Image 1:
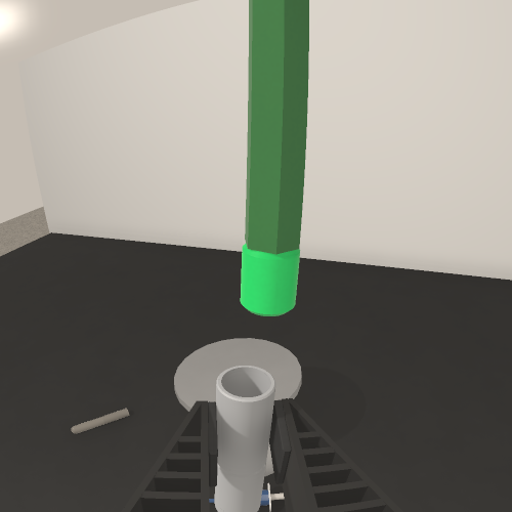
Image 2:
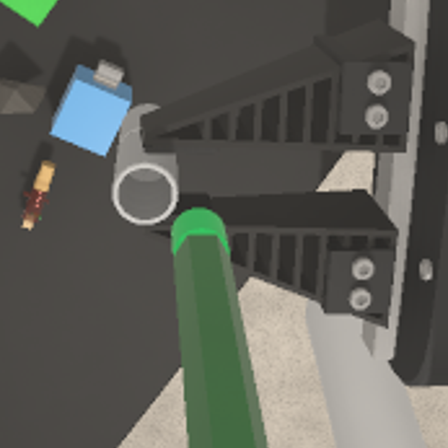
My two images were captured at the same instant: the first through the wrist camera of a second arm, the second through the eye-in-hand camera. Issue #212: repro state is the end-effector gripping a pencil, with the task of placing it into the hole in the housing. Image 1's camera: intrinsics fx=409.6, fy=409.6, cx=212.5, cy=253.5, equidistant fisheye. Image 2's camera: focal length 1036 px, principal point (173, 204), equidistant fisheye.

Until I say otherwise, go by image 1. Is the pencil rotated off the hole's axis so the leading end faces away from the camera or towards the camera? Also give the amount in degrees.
Away, 1°
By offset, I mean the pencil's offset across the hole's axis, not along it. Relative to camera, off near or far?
Near
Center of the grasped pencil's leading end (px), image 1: (267, 305)
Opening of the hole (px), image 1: (246, 381)
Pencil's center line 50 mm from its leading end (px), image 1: (278, 37)
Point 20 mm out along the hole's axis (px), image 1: (250, 312)
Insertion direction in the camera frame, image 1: [-0.01, 0.94, 0.34]
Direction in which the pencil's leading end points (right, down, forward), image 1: [0.00, 0.93, 0.36]
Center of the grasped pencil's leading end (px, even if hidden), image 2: (198, 231)
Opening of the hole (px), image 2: (145, 194)
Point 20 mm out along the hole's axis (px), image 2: (143, 226)
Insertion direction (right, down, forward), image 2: [-0.01, -0.35, 0.94]
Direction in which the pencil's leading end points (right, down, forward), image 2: [-0.03, -0.35, 0.94]
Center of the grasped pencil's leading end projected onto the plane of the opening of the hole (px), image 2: (193, 186)
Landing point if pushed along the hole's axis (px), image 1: (259, 410)
